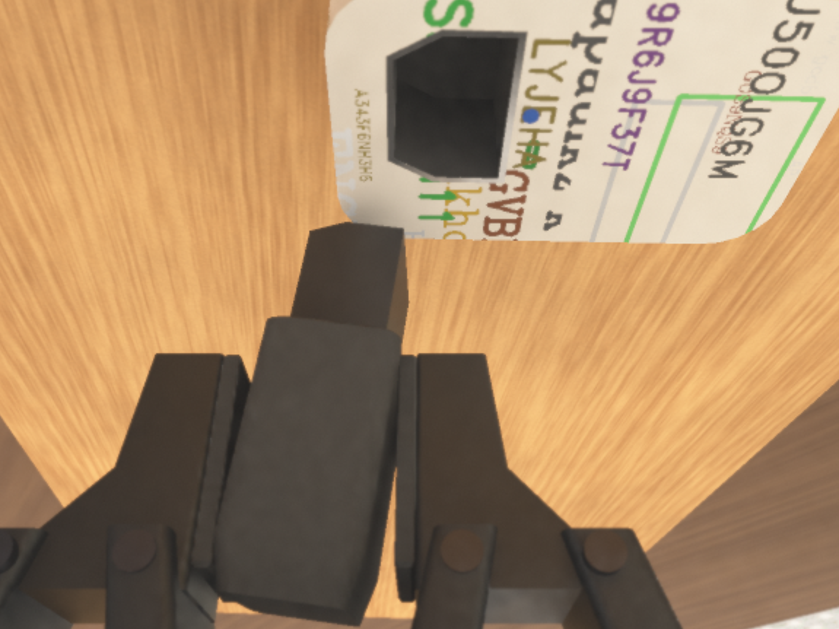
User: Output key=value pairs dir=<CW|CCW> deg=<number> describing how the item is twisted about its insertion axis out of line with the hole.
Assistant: dir=CCW deg=2
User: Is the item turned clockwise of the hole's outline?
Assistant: No.
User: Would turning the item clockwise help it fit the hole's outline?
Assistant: Yes.
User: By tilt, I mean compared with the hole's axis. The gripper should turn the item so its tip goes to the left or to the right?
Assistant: So the tip goes to the left.
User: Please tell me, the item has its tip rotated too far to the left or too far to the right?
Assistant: Too far to the right.
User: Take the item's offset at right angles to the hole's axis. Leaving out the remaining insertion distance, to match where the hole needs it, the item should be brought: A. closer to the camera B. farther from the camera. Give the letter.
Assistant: A
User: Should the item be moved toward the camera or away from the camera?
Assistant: toward the camera
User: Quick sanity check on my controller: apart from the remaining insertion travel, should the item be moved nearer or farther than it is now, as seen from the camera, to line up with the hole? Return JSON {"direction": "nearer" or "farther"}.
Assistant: {"direction": "nearer"}
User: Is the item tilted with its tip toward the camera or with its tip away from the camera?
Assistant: It's tilted 8° with its tip toward the camera.
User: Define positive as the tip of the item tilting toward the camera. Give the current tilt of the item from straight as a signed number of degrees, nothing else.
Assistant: 8
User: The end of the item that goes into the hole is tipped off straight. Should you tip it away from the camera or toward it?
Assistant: away
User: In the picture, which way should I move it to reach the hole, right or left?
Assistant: right
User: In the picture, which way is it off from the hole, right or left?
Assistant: left
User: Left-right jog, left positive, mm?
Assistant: -11 mm
